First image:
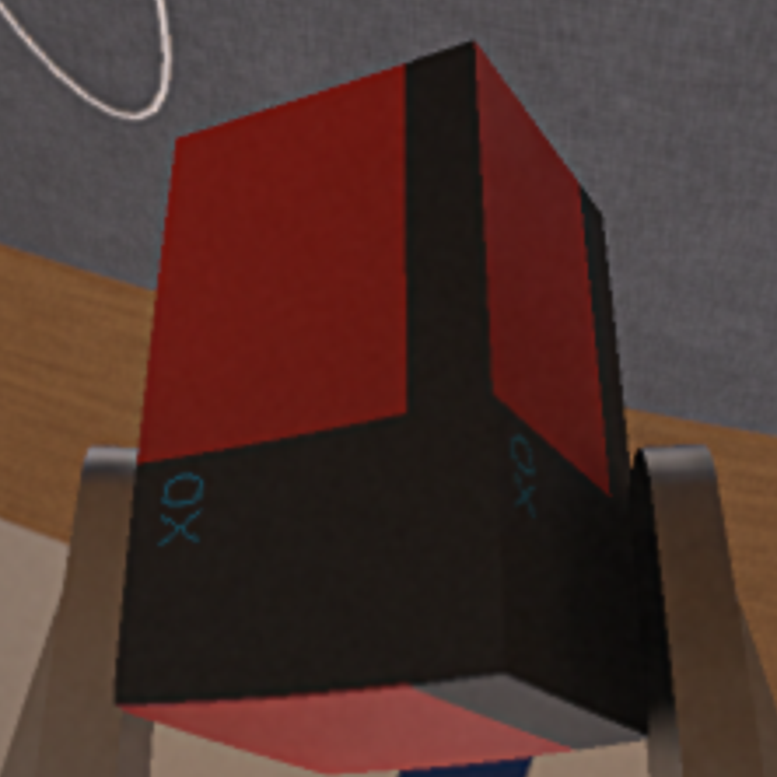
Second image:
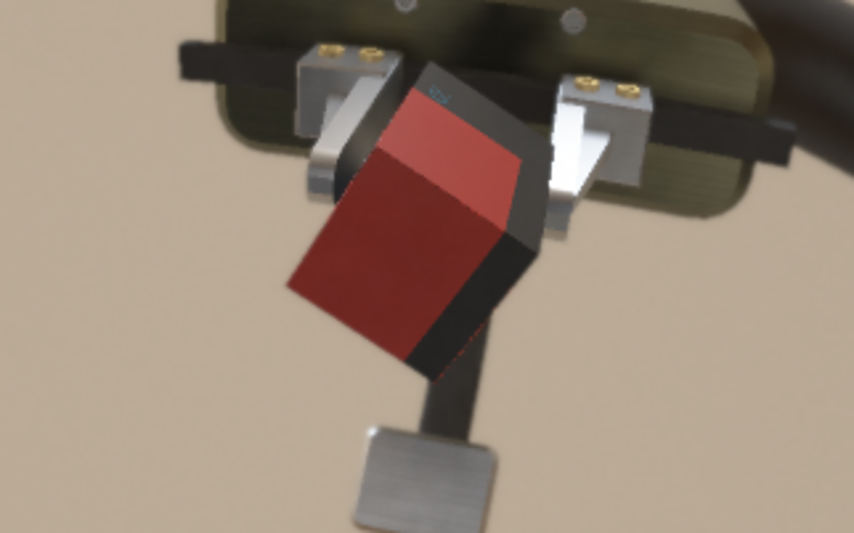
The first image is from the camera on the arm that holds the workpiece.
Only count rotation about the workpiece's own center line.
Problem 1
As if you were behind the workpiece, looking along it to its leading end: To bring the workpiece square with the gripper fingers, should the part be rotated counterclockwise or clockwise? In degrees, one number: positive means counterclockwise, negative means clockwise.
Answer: -27
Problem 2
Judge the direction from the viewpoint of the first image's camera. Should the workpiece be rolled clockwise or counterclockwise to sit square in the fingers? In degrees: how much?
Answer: 27° clockwise
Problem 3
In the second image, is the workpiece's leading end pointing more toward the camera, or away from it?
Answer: toward
